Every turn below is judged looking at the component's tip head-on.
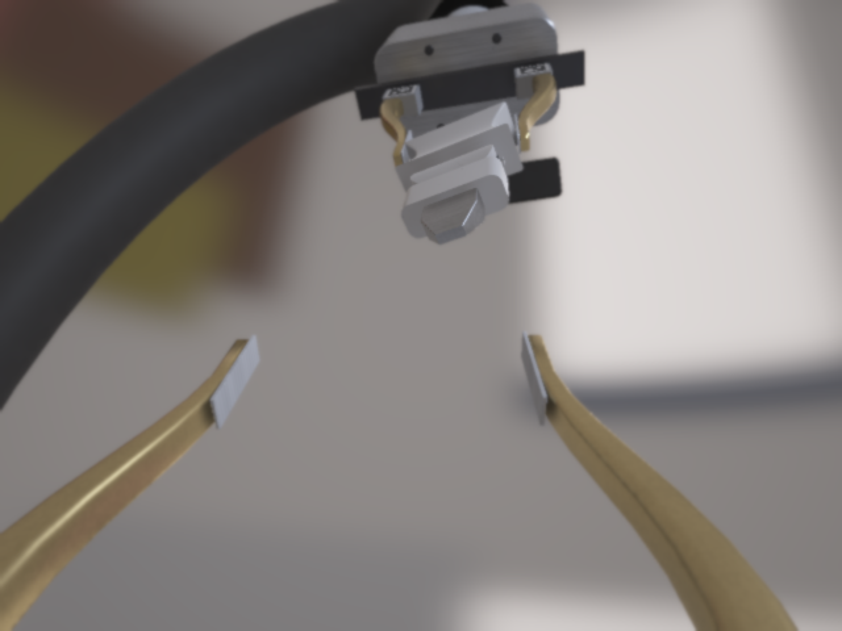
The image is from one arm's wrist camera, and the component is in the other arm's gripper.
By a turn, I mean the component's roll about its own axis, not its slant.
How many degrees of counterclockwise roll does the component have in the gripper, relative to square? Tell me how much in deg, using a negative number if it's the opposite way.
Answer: +13
